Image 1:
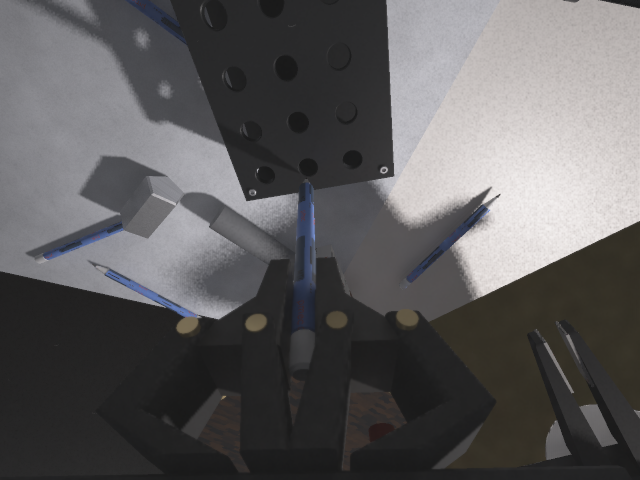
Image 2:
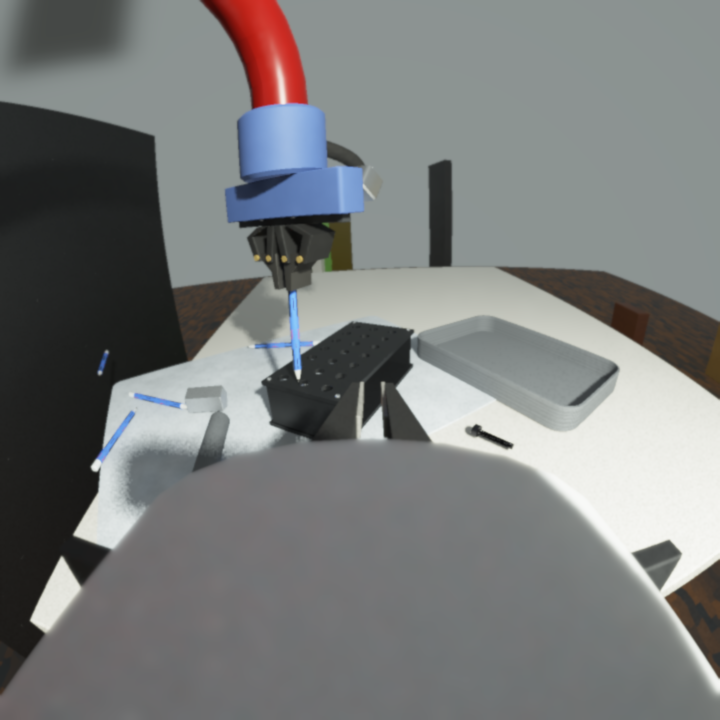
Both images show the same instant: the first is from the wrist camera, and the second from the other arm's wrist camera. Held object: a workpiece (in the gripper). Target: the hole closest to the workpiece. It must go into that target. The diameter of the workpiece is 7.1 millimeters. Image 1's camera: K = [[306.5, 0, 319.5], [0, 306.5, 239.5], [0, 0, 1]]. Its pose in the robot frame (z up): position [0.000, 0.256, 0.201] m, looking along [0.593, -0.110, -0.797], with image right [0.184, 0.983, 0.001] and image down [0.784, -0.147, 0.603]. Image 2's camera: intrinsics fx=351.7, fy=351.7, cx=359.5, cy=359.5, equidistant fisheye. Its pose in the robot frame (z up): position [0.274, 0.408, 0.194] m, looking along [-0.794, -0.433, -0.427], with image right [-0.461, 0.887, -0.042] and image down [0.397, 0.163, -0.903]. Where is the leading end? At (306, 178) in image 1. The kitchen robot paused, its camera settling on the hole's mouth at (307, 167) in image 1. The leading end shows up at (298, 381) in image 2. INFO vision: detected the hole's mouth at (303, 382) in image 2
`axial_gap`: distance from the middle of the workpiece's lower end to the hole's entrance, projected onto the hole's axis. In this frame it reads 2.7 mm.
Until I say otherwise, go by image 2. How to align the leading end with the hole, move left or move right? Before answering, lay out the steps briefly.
Leading end at (298, 381), hole at (303, 382)
Gap along the axis ≈ 2.7 mm
Pushed straight in, it lands at (299, 384)
Its miss has a component of 4.9 px left
Scale that way ≈ 1.15 px/mm
Offset = 4.9 / 1.15 = 4.3 mm
Final answer: right
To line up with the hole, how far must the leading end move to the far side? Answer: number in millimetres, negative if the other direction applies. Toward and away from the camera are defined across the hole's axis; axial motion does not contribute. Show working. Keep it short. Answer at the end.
Image 2: leading end at (298, 381), hole at (303, 382)
Image 1: leading end at (306, 178), hole at (307, 167)
Let g be the gap along the axis, d the offset away from image 2's camera, and s the offset to the right in image 2
s ≈ -4.2 mm
In image 2 it looks 1.3 mm out along the axis: 0.88 g + 0.47 d = 1.3
In image 1 it looks -0.4 mm across the axis (right is positive): -0.82 d + 0.57 s = -0.4
Solving: g = 2.8 mm, d = -2.4 mm
Final answer: 2.4
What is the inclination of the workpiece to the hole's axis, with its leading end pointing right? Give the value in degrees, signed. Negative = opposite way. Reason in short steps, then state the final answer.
Leading end at (298, 381)
50 mm back along its center line: (294, 326)
If it were straight, that would be at (291, 326)
The difference has a component of 2.9 px right
At about 1.25 px/mm, that's 2.9 / 1.25 = 2.3 mm
Its rear end leans asin(2.3 / 50) = 3° that way, so its leading end points left
Final answer: -3
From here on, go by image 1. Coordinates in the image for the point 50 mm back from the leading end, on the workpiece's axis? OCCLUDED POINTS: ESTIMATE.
(305, 230)
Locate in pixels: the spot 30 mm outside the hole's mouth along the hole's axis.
(305, 195)
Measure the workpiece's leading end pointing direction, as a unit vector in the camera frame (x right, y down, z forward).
[-0.03, -0.58, 0.82]
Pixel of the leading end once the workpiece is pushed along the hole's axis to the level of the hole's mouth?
(306, 176)
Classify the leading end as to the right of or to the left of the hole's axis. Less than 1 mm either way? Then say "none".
none
